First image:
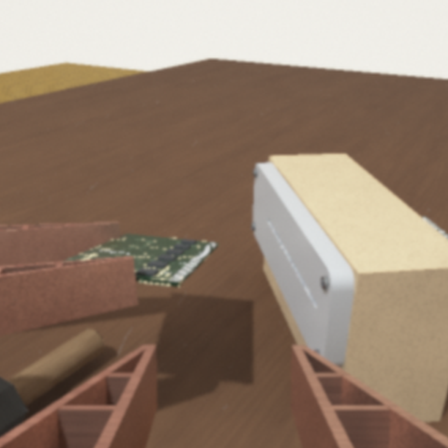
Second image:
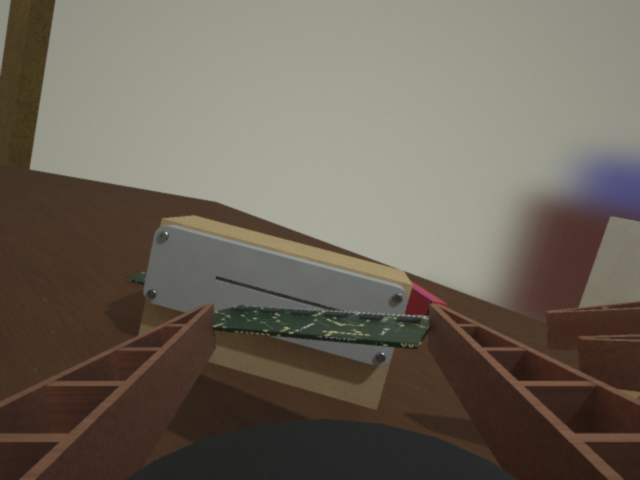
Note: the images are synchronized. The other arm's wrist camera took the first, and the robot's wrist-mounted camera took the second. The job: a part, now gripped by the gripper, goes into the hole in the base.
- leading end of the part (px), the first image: (202, 261)
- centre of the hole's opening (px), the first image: (288, 256)
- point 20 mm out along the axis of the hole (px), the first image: (245, 258)
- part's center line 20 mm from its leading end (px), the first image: (155, 255)
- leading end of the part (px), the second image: (330, 311)
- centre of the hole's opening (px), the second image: (293, 299)
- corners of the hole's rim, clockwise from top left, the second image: (218, 277), (370, 318), (369, 321), (217, 280)
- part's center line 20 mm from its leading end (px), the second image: (311, 320)
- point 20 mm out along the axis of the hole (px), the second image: (286, 309)
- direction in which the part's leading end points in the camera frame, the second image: [0.37, 0.00, 0.93]
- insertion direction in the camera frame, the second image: [0.09, -0.11, 0.99]
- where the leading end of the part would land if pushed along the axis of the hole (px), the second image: (335, 290)
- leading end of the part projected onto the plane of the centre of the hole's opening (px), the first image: (302, 255)

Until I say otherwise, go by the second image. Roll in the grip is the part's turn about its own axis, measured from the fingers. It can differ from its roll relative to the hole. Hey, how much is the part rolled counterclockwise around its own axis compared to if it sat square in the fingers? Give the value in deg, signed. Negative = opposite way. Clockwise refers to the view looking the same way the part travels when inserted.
0

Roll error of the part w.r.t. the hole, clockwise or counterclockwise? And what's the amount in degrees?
16 degrees counterclockwise

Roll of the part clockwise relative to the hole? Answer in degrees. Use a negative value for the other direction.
-16

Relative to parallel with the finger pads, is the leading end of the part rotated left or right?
right

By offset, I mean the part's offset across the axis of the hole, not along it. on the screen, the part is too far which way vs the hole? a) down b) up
b

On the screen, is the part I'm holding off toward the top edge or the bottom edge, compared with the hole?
top

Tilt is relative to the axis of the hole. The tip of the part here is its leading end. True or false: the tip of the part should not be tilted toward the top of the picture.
False

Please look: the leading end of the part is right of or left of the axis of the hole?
right

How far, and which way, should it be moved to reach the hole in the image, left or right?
22.8 mm left

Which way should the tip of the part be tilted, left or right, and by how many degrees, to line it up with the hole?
Left, 17 degrees

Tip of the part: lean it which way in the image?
Left

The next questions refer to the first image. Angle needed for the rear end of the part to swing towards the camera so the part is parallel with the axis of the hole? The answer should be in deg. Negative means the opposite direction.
15

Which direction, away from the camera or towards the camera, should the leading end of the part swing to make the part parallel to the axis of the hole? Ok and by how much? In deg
15 degrees away

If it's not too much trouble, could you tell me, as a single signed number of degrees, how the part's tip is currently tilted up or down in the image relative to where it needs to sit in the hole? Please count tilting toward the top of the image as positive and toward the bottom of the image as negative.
-9°

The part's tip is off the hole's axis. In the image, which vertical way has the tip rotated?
Down
